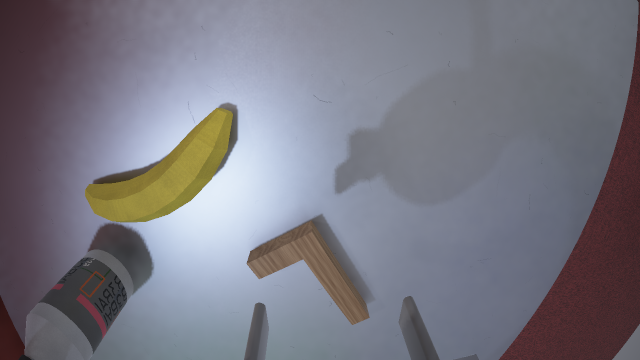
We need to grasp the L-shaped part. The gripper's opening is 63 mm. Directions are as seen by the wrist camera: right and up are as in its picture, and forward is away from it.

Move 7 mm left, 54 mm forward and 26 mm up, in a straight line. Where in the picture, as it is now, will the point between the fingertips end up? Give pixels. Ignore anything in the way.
(320, 240)

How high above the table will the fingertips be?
38 mm

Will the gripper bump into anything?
No
